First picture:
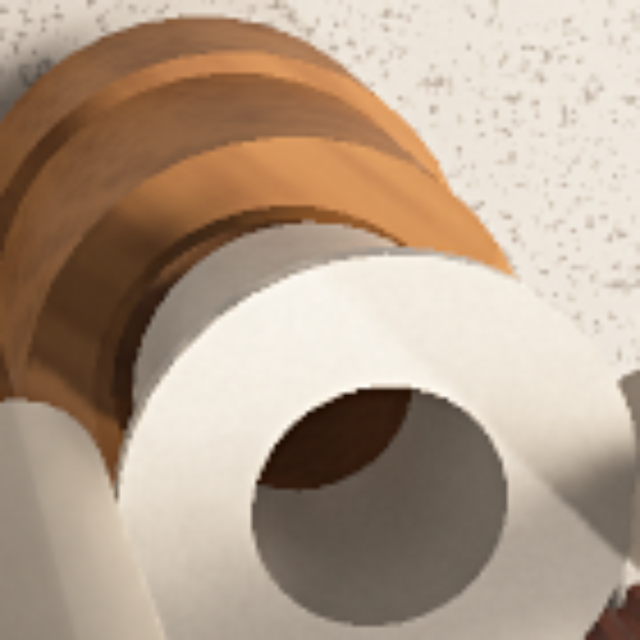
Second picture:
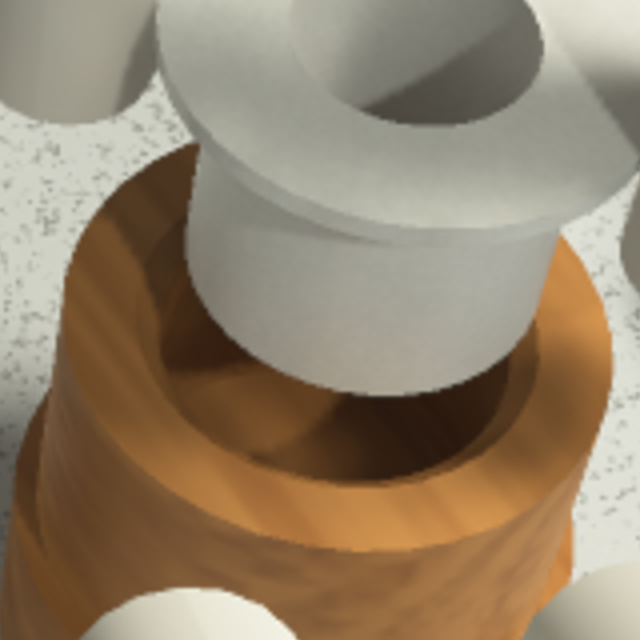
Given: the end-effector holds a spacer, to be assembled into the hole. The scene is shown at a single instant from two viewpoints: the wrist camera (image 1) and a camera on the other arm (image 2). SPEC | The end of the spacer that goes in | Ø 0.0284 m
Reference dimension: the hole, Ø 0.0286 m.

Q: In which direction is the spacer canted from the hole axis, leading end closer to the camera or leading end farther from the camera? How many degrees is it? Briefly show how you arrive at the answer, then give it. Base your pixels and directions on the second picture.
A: If it were straight, the spacer would be seen about 41° from end-on
It's seen about 41° from end-on
Its rear end leans 41 - 41 = 0°
So: 0 deg

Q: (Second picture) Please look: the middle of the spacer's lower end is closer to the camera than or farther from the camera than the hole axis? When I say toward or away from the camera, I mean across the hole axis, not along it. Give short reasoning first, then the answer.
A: The second picture: leading end at x=363, y=255, hole at x=336, y=325
The first picture: leading end at x=302, y=385, hole at x=280, y=386
Let g be the gap along the axis, d the offset away from the second picture's camera, and s the offset to the right in the second picture
s ≈ 0.8 mm
In the second picture it looks 5.9 mm out along the axis: 0.64 g + 0.77 d = 5.9
In the first picture it looks 0.9 mm out along the axis: 0.4 g - 0.84 d + 0.36 s = 0.9
Solving: g = 6.4 mm, d = 2.3 mm
So: farther

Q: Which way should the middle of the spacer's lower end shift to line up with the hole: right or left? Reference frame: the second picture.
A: left
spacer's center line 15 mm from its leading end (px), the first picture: x=345, y=453
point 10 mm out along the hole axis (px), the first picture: x=306, y=429
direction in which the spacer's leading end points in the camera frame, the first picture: [-0.05, -0.26, 0.96]
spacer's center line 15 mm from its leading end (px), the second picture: x=392, y=128
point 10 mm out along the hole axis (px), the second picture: x=355, y=245
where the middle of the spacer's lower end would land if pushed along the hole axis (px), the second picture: x=350, y=305
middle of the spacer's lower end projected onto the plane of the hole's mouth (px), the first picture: x=285, y=359
